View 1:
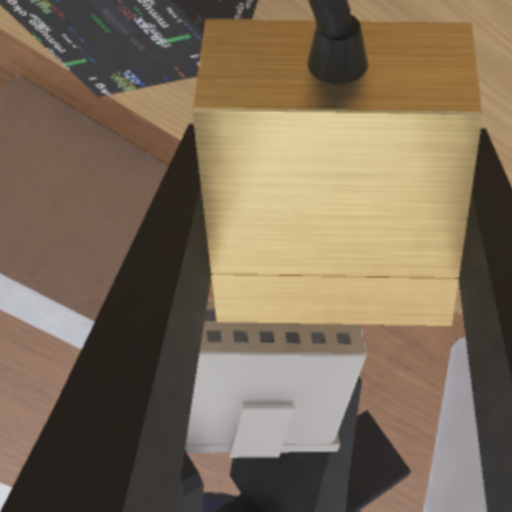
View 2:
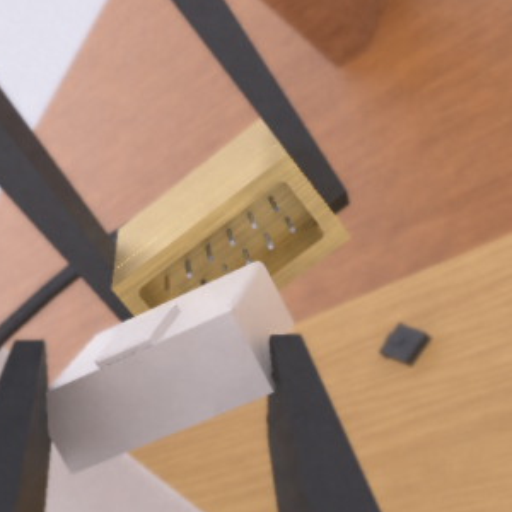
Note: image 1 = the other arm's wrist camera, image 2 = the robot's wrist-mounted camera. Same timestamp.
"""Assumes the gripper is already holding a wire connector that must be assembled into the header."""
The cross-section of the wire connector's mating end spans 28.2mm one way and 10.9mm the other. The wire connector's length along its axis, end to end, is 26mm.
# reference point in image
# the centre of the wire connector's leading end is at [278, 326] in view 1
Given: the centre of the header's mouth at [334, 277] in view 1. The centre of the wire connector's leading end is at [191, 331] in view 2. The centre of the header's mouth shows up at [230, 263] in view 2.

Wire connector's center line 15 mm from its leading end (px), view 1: [260, 385]
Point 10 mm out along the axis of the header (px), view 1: [334, 315]
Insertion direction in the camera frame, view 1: [0.00, -0.71, -0.71]
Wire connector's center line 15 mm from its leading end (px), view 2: [167, 367]
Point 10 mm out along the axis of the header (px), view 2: [234, 280]
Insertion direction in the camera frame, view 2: [0.03, -0.30, 0.95]
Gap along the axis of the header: 14.8 mm
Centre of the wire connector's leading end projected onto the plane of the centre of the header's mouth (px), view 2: [188, 303]
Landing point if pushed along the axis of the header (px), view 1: [275, 270]

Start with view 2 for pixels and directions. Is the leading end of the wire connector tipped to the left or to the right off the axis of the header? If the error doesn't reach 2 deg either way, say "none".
Right

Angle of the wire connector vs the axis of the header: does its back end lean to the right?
No

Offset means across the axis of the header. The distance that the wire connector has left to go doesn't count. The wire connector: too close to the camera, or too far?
Too far

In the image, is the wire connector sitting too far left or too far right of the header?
Left

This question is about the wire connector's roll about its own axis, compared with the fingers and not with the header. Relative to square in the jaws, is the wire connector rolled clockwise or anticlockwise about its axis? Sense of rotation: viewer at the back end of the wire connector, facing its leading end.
Anticlockwise

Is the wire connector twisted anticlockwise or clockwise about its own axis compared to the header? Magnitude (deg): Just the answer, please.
Clockwise, 10 deg

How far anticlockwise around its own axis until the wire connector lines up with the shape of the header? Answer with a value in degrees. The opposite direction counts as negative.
10

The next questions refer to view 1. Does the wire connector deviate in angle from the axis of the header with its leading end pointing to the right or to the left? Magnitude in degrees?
Right, 13 deg

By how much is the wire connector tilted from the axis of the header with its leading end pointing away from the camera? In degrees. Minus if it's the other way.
7

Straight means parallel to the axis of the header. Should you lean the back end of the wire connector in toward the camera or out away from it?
away

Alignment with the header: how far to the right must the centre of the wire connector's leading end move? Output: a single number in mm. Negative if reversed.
8.8

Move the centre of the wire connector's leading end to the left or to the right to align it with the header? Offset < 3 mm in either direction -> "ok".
Right
